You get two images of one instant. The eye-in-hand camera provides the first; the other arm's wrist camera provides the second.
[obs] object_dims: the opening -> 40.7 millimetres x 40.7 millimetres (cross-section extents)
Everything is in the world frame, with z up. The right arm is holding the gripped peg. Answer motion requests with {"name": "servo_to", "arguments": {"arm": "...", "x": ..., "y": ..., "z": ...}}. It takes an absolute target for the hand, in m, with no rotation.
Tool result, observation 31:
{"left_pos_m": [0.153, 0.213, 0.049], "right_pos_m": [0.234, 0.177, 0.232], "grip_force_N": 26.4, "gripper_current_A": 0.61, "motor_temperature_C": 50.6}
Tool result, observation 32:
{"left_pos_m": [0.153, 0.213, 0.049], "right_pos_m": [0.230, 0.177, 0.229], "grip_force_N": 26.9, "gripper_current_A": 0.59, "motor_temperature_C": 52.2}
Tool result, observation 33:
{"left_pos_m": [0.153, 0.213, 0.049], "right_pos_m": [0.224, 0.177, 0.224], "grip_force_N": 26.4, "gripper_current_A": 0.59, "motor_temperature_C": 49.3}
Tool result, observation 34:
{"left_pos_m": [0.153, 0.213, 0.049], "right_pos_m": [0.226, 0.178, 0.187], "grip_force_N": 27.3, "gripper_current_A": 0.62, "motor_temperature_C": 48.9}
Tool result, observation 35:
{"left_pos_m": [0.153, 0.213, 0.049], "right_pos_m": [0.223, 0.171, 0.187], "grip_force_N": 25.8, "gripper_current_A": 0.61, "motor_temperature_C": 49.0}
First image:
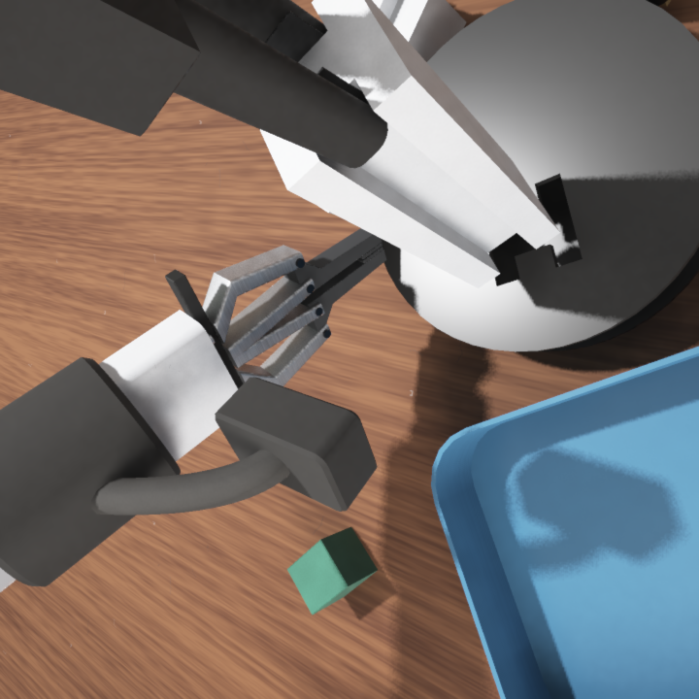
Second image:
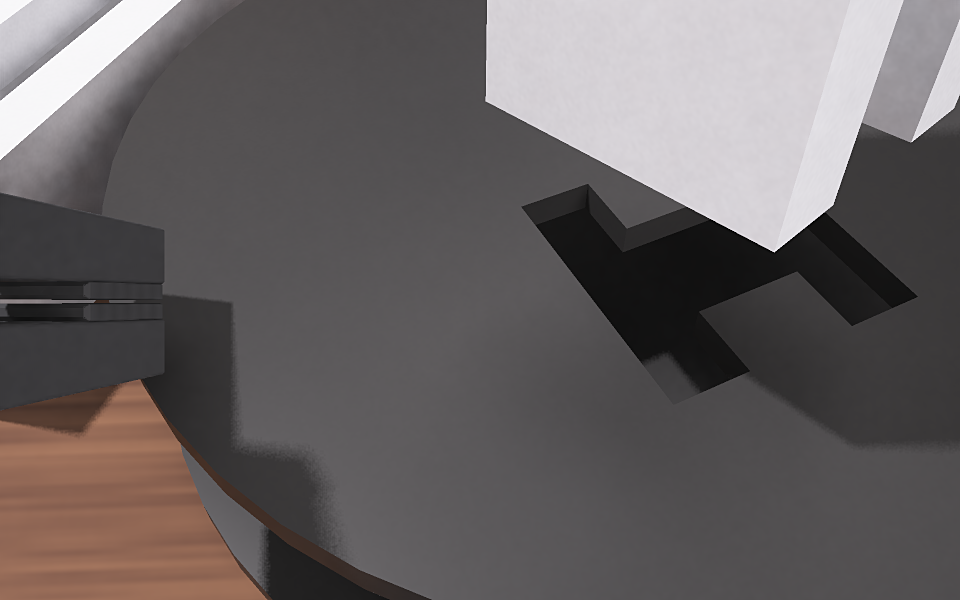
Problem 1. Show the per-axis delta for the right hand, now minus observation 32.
[-0.007, -0.006, -0.042]

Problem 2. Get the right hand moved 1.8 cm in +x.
{"name": "servo_to", "arguments": {"arm": "right", "x": 0.241, "y": 0.171, "z": 0.187}}
